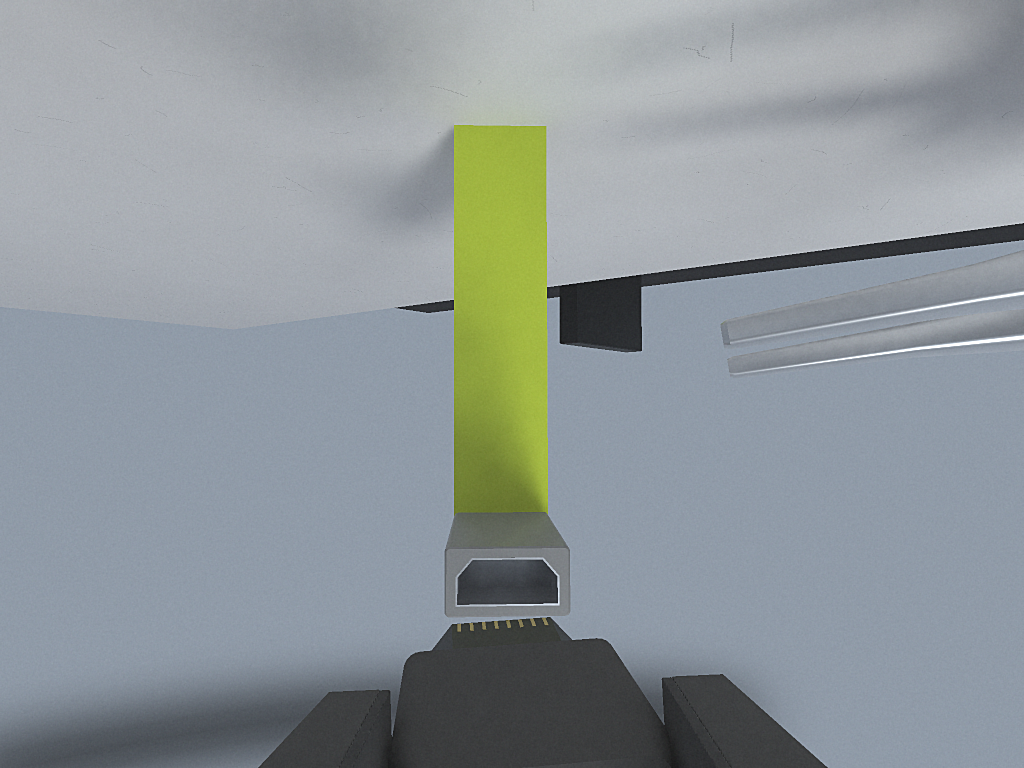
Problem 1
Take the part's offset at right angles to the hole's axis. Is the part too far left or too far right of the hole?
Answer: left
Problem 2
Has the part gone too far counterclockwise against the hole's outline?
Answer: Yes
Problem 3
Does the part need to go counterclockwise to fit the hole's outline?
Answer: No
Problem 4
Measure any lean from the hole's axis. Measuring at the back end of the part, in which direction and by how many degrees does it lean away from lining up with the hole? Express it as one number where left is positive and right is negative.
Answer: -2.7°
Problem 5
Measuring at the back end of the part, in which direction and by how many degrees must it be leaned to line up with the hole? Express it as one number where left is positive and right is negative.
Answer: +2.7°
